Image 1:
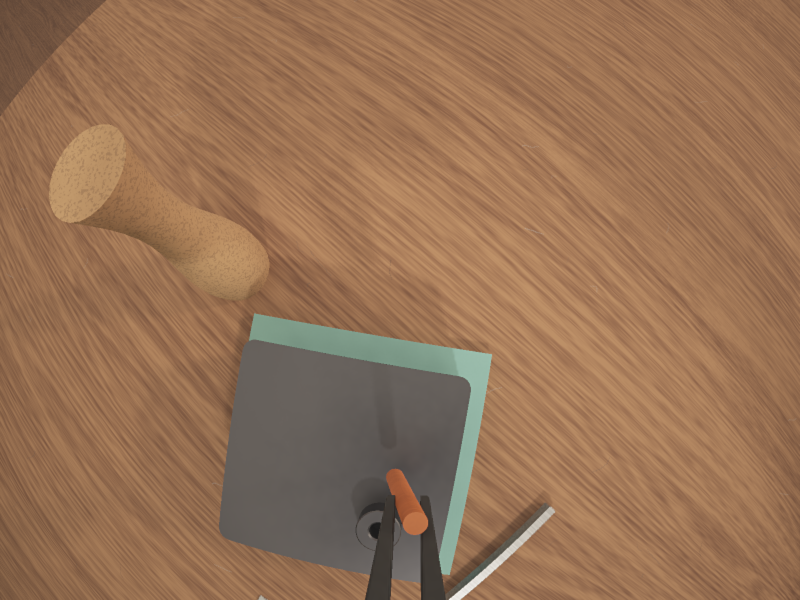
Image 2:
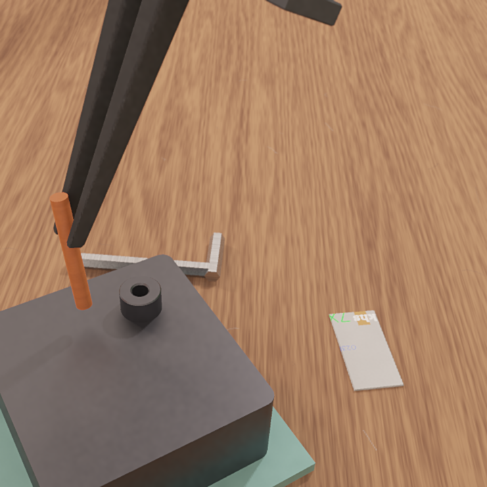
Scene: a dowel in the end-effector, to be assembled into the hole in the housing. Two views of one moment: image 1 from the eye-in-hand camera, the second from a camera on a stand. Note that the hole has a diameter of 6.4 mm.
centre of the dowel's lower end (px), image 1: [394, 477]
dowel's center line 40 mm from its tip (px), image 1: [411, 514]

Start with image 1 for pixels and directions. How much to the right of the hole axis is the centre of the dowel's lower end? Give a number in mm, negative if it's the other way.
2.2

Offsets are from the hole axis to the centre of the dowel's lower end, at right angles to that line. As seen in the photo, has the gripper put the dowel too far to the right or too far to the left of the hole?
It has put it too far to the right.
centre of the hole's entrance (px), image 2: [140, 289]
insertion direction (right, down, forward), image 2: [-0.05, 0.75, 0.66]
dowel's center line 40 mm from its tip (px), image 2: [62, 214]
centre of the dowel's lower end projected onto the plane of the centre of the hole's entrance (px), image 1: [394, 476]
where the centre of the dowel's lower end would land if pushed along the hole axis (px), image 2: [84, 305]
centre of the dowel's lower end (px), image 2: [84, 304]
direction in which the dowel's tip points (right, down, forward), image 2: [0.05, 0.81, 0.58]

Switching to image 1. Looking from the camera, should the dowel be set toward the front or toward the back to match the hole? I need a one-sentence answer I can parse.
It should be set toward the back.
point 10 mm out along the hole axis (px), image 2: [138, 270]

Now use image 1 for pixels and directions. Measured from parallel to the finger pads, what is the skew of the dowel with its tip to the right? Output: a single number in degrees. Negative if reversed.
-8
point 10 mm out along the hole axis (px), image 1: [375, 542]

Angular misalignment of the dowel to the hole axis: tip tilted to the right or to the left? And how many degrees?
left, 8 deg
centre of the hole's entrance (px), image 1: [378, 531]
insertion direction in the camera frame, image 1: [0.03, 0.16, 0.99]

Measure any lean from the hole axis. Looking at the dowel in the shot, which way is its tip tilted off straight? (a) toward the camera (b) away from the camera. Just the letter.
b

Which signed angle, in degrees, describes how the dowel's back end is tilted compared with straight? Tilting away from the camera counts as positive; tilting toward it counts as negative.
-2°

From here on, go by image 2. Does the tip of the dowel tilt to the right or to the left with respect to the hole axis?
right

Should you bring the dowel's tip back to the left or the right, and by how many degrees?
The left, 4°
